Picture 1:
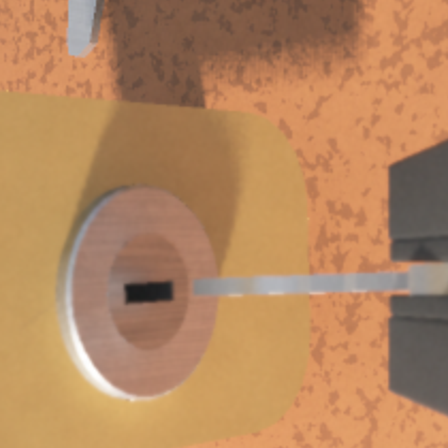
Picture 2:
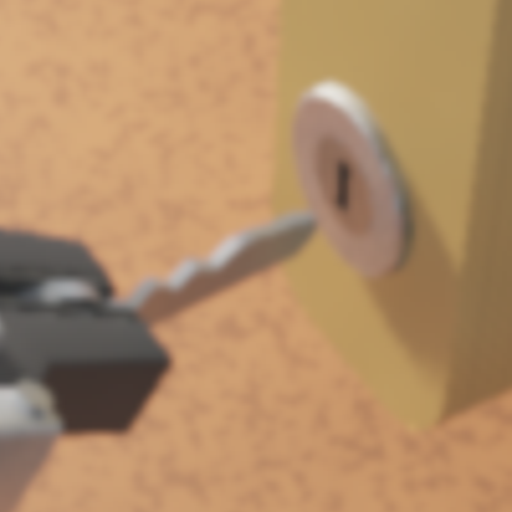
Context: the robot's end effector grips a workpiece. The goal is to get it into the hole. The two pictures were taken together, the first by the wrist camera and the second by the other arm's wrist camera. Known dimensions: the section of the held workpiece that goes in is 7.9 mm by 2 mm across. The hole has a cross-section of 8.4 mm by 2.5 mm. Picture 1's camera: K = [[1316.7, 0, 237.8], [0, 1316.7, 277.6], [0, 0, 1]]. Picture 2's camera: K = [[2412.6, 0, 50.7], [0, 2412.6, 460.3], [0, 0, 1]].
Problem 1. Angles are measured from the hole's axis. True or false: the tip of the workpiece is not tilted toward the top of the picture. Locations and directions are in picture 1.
True
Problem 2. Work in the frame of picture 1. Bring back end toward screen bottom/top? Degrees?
Toward screen bottom, 2°
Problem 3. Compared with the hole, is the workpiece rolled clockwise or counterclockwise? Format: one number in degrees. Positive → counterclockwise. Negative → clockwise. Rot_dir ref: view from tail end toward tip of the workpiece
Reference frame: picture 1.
-2
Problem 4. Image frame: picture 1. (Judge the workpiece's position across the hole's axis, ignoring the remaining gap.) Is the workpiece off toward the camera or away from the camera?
away from the camera
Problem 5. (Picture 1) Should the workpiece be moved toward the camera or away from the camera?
toward the camera
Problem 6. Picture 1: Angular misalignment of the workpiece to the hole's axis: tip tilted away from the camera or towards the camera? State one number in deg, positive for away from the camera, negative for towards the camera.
-3
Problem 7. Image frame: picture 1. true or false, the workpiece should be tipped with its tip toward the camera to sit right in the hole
false
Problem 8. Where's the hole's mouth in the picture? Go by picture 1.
[149, 292]
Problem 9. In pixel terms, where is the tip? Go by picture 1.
[199, 287]
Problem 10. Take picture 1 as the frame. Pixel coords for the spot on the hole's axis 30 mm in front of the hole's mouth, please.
[353, 294]
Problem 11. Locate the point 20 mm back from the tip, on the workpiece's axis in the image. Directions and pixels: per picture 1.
[340, 283]
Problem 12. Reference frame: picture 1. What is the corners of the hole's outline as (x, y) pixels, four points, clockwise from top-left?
[123, 283], [173, 280], [173, 301], [124, 304]
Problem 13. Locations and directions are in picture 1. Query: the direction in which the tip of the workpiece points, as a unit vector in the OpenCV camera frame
[-0.79, 0.03, 0.61]
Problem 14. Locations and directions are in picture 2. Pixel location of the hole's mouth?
[343, 185]
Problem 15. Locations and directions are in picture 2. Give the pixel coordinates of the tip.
[312, 221]
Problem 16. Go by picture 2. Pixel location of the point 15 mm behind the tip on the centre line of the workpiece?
[215, 269]
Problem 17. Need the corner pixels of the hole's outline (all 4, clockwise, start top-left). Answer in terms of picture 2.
[339, 155], [350, 167], [346, 215], [336, 203]
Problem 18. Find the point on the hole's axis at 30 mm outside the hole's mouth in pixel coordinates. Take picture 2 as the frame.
[142, 269]
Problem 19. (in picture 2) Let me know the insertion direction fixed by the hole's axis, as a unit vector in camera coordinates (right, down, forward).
[0.88, -0.38, 0.28]
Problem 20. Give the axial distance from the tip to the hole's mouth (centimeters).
0.48 cm
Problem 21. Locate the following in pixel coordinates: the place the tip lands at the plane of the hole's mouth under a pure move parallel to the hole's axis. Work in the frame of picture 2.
[343, 208]
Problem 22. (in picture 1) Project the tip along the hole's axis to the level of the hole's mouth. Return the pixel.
[170, 287]
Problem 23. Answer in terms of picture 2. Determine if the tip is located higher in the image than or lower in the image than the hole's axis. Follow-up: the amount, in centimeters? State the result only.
lower, 0.28 cm
